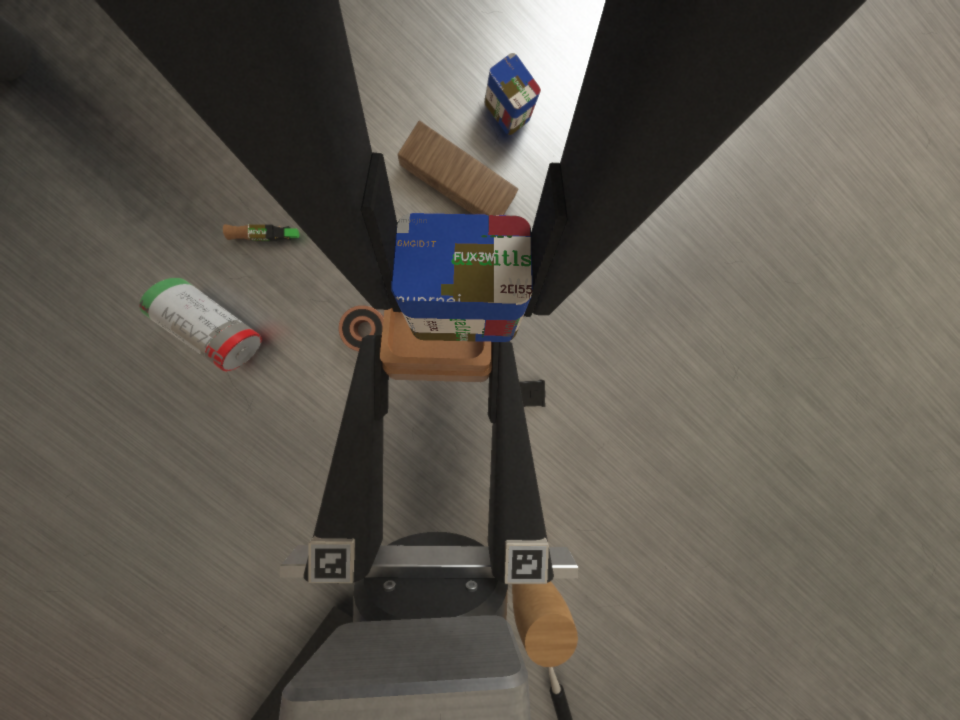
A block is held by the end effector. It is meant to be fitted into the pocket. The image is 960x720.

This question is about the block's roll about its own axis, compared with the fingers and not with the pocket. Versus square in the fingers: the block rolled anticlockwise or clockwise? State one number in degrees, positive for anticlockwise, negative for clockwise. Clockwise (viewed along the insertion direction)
0

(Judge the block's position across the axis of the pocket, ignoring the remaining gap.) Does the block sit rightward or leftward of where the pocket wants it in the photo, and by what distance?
Rightward, 10.2 mm

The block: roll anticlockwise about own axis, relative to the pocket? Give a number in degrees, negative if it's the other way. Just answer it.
0

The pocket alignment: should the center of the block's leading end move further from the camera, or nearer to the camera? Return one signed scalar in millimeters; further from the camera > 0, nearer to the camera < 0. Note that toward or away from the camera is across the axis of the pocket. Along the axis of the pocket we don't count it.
5.0

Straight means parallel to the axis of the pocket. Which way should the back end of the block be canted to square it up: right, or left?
It should be canted right.

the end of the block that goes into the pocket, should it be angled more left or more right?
left

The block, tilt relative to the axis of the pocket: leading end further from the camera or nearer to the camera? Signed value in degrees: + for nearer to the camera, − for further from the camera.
-1
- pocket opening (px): (437, 323)
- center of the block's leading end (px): (464, 305)
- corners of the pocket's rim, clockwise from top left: (392, 289), (484, 293), (484, 359), (386, 356)
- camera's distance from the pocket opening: 13.6 cm
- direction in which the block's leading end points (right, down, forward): [-0.01, 0.24, 0.97]
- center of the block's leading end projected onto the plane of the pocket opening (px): (463, 333)
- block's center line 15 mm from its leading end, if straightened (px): (465, 282)
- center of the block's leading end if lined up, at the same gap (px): (432, 293)
